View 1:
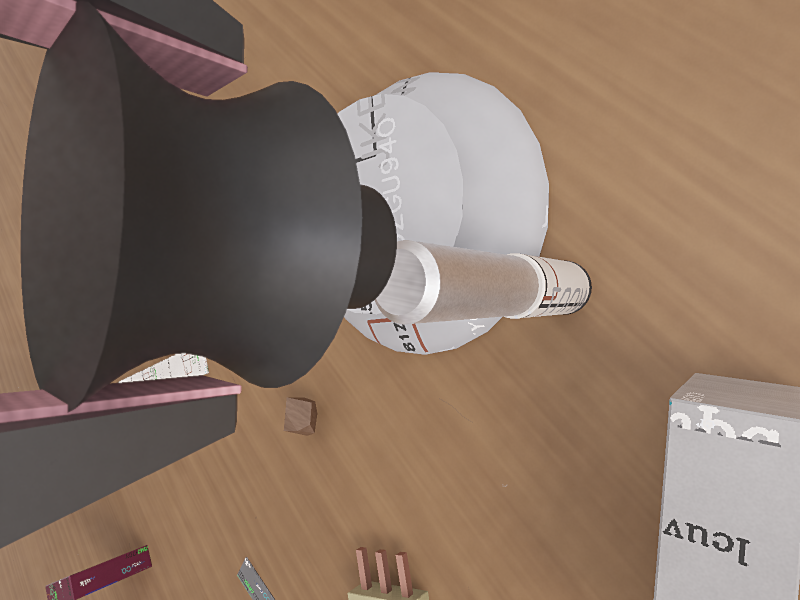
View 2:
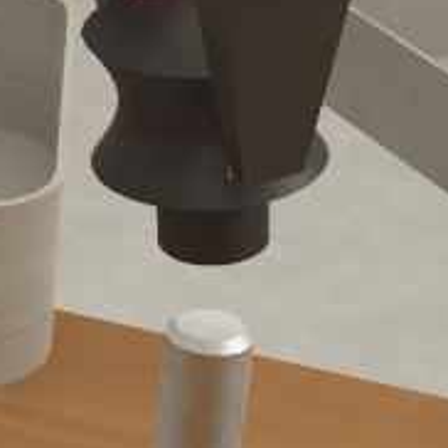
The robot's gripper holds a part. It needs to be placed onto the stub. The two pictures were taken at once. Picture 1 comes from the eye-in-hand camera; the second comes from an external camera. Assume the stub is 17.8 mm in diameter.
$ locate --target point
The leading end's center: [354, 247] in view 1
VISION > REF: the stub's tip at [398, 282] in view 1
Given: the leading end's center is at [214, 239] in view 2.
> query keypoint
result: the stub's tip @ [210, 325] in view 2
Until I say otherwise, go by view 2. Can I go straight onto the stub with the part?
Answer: No. Swing the part's tail end 8 deg right and 3 deg away from the camera, pivoting on its leading end. Move the part 1.2 mm right and 6.1 mm toward the camera. Then slide it straight on.
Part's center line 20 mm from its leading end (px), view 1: [254, 236]
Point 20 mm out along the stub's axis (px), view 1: [330, 279]
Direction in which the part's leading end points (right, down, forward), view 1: [0.70, 0.01, 0.71]
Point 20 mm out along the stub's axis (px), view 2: [221, 234]
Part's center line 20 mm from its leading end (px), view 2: [210, 148]
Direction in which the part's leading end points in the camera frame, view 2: [-0.01, 0.86, 0.51]
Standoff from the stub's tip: 15.8 mm
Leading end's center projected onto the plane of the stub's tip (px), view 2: [206, 310]
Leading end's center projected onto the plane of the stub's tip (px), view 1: [405, 253]
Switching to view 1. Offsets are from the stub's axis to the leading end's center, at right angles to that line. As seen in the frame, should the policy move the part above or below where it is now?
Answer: Below
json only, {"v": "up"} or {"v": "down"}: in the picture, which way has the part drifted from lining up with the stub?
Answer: {"v": "up"}
